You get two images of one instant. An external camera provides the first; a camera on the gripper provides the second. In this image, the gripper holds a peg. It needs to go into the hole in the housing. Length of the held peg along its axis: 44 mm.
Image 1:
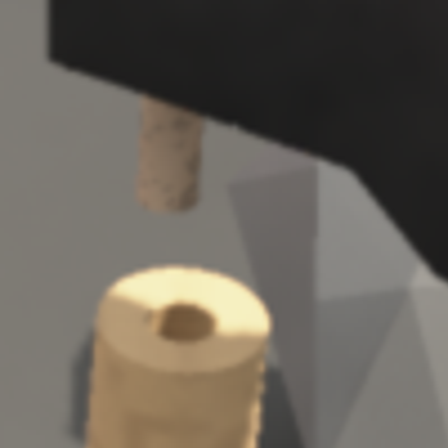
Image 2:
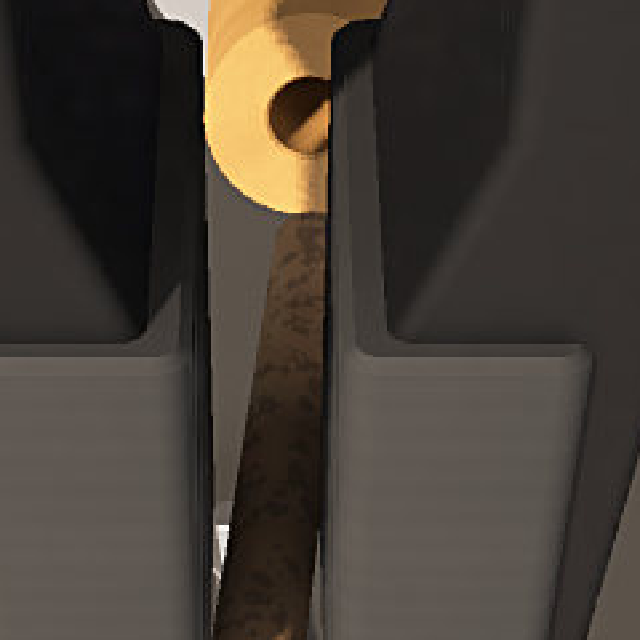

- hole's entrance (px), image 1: [182, 320]
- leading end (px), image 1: [167, 198]
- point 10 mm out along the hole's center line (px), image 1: [192, 220]
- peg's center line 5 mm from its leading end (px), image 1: [170, 142]
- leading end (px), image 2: [314, 245]
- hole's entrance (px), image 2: [310, 118]
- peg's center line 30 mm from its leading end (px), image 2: [264, 599]
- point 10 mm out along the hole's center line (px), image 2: [312, 200]
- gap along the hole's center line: 11.2 mm
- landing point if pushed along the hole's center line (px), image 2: [311, 151]
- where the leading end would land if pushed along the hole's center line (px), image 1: [156, 311]

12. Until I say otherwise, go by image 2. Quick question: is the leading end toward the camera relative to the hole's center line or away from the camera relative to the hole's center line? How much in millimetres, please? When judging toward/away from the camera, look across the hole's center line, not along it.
away, 2.3 mm

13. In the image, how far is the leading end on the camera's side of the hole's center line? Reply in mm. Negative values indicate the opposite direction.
-2.3

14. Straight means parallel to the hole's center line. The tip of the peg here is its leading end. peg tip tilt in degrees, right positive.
6

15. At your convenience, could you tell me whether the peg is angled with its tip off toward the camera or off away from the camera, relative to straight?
Toward
